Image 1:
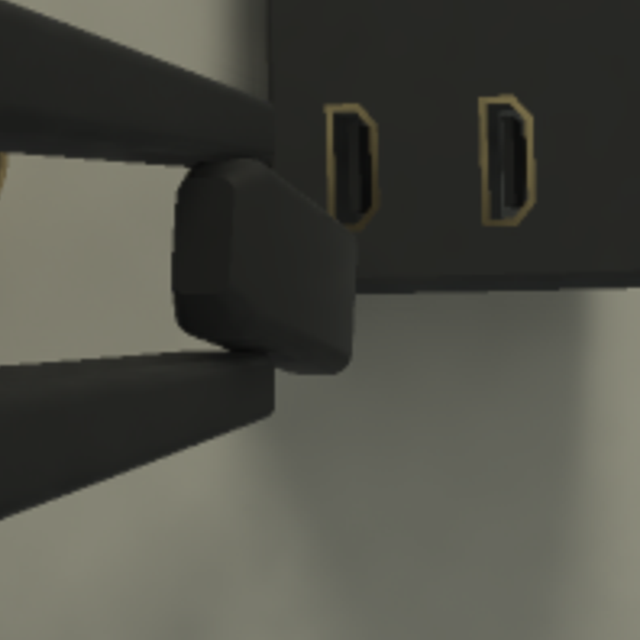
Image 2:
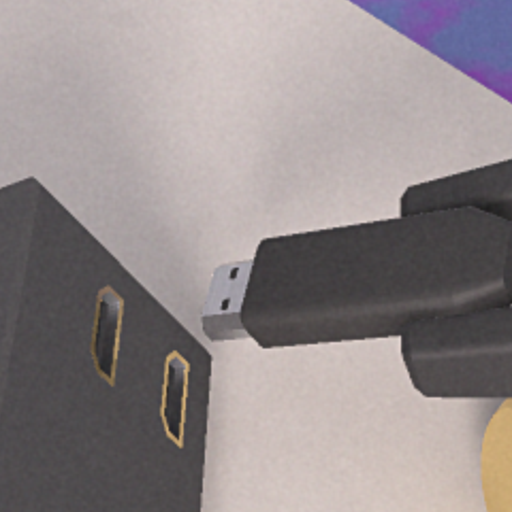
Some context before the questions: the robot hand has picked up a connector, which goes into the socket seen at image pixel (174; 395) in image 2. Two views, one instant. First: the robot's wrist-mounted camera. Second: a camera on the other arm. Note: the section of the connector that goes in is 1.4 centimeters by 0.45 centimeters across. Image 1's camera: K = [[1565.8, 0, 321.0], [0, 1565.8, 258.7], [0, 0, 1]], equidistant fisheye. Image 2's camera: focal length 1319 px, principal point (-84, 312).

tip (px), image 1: (337, 311)
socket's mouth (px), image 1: (352, 167)
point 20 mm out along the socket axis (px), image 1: (307, 157)
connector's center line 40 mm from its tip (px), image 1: (233, 252)
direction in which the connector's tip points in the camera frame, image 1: [0.27, 0.18, 0.95]
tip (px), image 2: (213, 299)
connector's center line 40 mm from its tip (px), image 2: (451, 269)
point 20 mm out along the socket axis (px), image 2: (289, 368)
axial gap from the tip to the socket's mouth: 5.4 mm
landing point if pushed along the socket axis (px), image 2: (185, 307)
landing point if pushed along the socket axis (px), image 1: (348, 310)
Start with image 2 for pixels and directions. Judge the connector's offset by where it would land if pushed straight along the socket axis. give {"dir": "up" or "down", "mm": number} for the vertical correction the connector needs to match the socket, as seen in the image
{"dir": "down", "mm": 13.6}
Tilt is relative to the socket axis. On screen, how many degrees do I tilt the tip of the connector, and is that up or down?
7.6°, down
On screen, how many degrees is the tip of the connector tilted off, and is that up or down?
7.6°, up
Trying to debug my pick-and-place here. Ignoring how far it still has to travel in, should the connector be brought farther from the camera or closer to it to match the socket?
Closer
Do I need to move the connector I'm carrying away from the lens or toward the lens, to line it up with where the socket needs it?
I need to move it toward the lens.
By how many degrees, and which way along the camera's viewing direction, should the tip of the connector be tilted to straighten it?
6.8° toward the camera
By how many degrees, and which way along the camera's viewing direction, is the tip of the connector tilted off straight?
6.8° away from the camera
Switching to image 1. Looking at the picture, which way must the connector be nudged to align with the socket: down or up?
Up
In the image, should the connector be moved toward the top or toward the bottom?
Top
